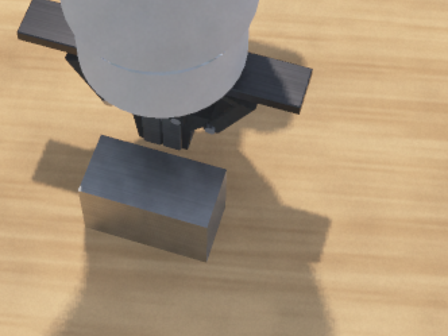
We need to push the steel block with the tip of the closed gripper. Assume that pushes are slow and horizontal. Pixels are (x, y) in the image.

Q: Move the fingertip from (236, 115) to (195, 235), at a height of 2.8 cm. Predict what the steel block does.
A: It slides, and turns clockwise by about 55° (seen from above).
